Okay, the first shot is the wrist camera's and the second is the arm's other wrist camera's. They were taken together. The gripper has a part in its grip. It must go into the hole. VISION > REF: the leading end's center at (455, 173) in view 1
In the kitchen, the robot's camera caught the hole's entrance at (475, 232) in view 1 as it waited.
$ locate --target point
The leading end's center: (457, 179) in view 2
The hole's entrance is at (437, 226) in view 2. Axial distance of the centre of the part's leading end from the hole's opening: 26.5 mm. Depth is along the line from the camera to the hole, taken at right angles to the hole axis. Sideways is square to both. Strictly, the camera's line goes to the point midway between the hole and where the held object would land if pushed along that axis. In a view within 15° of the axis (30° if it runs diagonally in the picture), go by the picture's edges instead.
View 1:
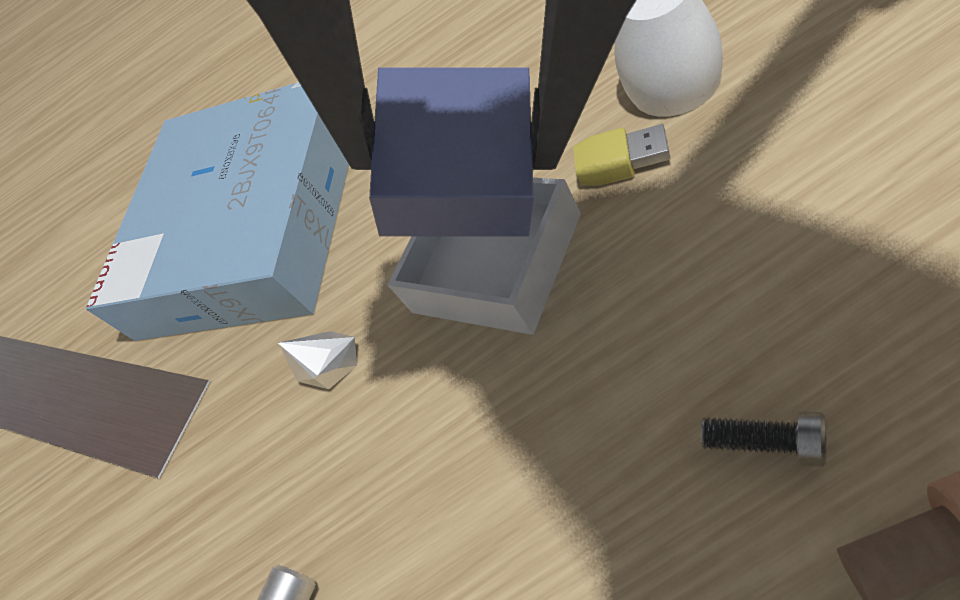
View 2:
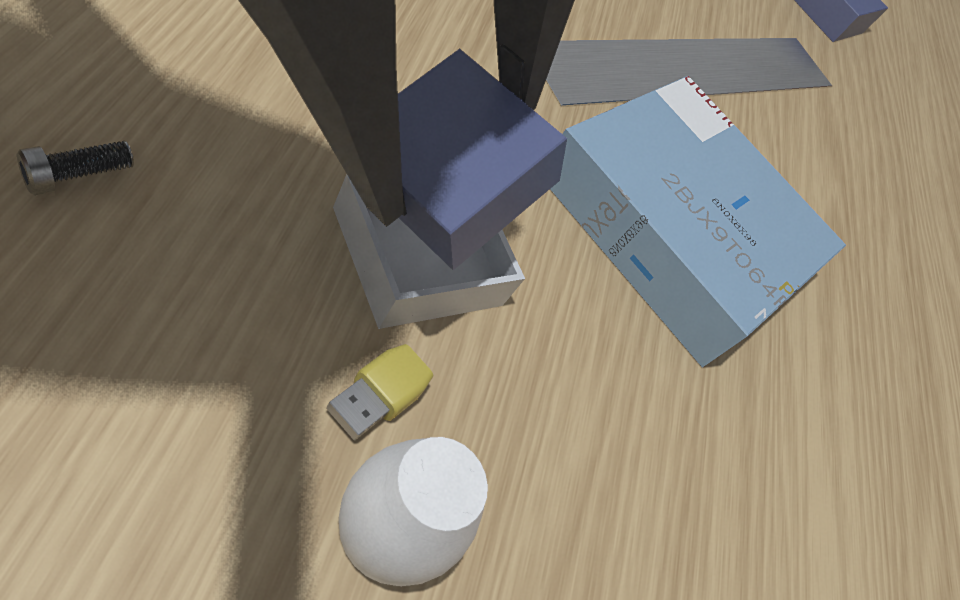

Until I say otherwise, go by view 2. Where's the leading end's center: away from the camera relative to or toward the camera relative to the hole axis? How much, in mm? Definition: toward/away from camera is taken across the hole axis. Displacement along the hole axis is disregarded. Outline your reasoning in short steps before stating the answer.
View 2: leading end at (457, 179), hole at (437, 226)
View 1: leading end at (455, 173), hole at (475, 232)
Let g be the gap along the axis, d the offset away from view 2's camera, and s the offset to the right in view 2
s ≈ -2.0 mm
In view 2 it looks 14.2 mm out along the axis: 0.67 g + 0.75 d = 14.2
In view 1 it looks 4.5 mm across the axis (right is positive): -1.0 d + 0.09 s = 4.5
Solving: g = 26.4 mm, d = -4.7 mm
Answer: Toward, 4.7 mm
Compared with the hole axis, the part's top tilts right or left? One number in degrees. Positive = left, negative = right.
+17
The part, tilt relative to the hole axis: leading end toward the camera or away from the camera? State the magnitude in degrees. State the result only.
Away, 18 deg
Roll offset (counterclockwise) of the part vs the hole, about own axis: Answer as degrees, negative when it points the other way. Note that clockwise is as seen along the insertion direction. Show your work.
Across its leading end, its midline runs from (404, 221) to (508, 138)
Matched to the hole, that would run from (390, 202) to (522, 157)
So it's rolled about 21° counterclockwise
Answer: +21
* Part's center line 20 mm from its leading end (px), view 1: (452, 130)
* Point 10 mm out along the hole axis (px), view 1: (462, 213)
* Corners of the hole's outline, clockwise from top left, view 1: (445, 177), (556, 184), (509, 298), (395, 280)
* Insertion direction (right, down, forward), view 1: [0.38, 0.51, 0.77]
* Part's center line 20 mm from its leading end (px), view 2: (455, 136)
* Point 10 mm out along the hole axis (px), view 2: (448, 207)
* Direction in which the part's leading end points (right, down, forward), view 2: [0.00, 0.40, 0.92]
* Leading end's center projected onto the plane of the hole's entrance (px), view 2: (425, 233)
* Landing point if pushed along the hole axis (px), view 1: (490, 229)
